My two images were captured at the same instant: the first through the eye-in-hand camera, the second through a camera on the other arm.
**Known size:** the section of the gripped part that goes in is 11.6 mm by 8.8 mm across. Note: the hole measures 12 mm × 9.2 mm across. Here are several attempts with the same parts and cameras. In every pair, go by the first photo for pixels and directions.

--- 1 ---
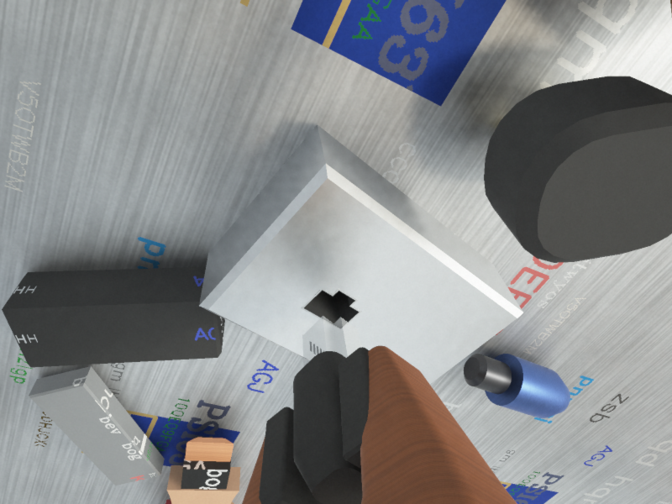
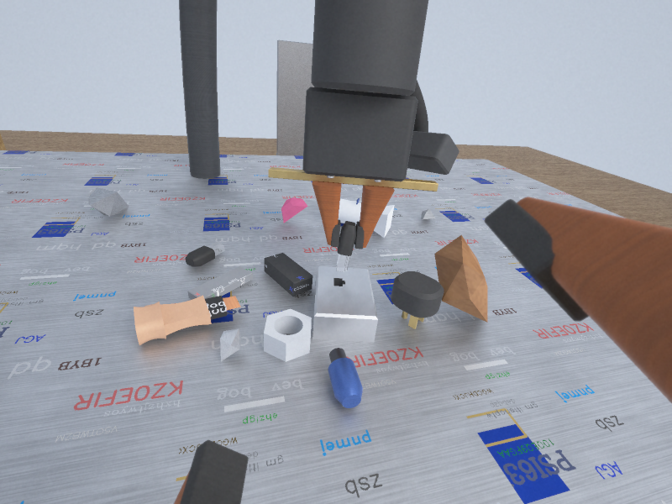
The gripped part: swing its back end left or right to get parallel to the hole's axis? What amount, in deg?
0°
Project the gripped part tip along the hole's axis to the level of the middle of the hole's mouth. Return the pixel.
(327, 304)
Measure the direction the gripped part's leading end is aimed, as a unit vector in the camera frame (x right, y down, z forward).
[-0.08, -0.42, 0.91]

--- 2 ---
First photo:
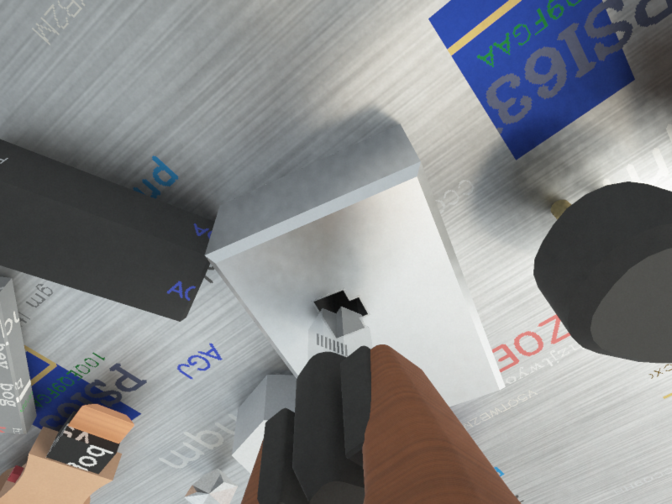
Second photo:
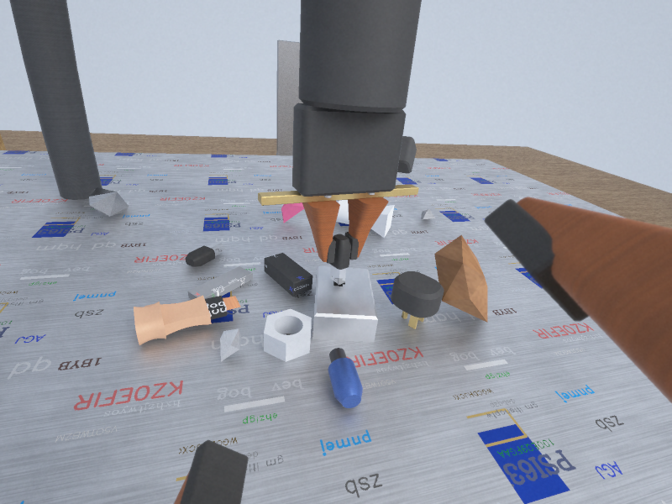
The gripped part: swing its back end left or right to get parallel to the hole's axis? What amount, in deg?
right, 1°
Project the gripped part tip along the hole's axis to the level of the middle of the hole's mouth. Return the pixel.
(338, 320)
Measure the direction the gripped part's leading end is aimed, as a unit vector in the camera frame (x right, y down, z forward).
[-0.04, -0.52, 0.85]
